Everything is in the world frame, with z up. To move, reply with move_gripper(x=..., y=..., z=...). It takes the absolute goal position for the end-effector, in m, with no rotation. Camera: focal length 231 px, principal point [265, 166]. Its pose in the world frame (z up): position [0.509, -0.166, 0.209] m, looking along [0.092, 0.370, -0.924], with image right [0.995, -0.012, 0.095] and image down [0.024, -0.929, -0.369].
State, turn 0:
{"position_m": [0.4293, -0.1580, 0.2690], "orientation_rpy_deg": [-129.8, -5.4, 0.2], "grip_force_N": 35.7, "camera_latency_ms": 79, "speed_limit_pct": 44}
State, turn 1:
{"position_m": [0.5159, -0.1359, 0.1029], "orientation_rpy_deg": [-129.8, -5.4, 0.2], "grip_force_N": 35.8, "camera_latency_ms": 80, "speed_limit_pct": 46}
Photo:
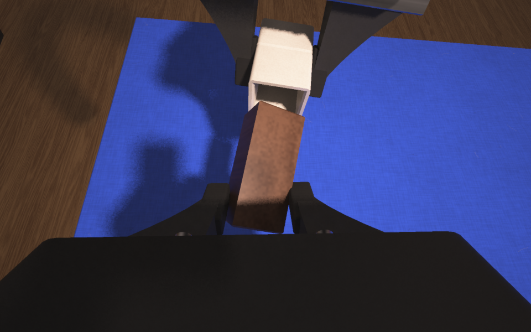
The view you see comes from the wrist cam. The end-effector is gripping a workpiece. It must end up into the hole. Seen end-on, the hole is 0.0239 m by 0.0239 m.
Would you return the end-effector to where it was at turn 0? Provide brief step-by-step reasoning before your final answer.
Now at [0.5159, -0.1359, 0.1029]
Move by [-0.0866, -0.0221, 0.1661]
x: 0.5159 - 0.0866 = 0.4293
y: -0.1359 - 0.0221 = -0.1580
z: 0.1029 + 0.1661 = 0.2690
Answer: move_gripper(x=0.4293, y=-0.1580, z=0.2690)
